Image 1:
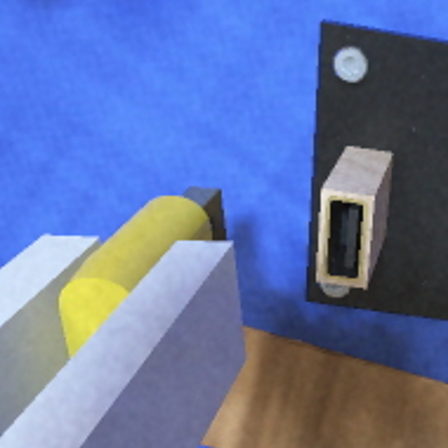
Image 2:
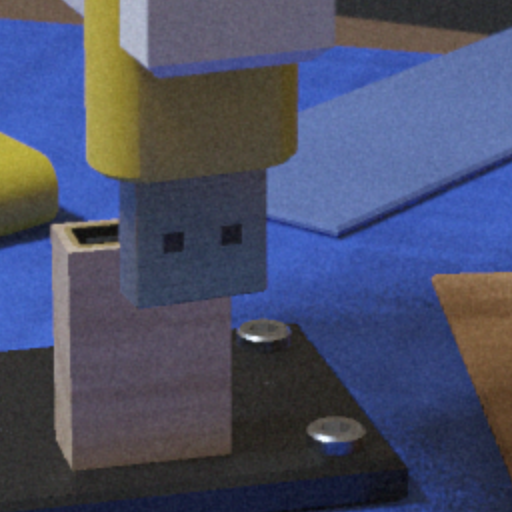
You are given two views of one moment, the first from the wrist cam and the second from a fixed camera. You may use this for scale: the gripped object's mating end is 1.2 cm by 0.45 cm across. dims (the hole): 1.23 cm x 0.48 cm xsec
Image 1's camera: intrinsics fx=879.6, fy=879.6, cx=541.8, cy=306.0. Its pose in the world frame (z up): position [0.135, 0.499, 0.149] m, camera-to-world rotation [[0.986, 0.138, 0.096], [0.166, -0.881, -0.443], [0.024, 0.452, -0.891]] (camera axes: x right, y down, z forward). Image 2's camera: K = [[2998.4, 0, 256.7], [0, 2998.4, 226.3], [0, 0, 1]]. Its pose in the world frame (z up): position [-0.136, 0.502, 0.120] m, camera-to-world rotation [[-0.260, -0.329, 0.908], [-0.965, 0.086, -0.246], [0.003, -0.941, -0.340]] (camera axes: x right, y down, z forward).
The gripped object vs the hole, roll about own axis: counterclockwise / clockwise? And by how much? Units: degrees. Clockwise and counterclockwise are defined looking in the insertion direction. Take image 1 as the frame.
7° counterclockwise
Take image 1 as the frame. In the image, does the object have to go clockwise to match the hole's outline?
Yes.
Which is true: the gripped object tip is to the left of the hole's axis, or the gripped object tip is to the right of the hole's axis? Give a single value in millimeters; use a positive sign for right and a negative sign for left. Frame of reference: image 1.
-19.1
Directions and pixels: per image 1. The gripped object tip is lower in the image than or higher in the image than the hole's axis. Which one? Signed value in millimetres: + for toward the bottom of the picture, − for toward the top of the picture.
-3.0
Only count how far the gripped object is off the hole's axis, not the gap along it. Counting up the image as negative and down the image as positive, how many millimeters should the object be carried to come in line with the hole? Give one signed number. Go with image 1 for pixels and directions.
+3.0 mm
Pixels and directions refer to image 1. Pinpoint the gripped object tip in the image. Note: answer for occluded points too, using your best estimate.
(210, 225)
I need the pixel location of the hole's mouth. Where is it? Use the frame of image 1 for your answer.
(344, 240)
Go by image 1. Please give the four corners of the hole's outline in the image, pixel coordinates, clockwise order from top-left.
(330, 199), (364, 204), (357, 279), (326, 274)
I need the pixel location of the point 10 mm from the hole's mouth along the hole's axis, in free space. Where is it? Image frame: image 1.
(332, 267)
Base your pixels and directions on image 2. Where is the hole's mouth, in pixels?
(140, 231)
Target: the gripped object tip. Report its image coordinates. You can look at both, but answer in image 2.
(193, 292)
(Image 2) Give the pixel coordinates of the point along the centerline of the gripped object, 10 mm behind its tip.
(193, 182)
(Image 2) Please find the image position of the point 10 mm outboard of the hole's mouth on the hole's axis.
(139, 128)
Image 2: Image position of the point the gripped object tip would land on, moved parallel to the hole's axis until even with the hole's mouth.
(193, 305)
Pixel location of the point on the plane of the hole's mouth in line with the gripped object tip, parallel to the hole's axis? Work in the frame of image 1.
(213, 222)
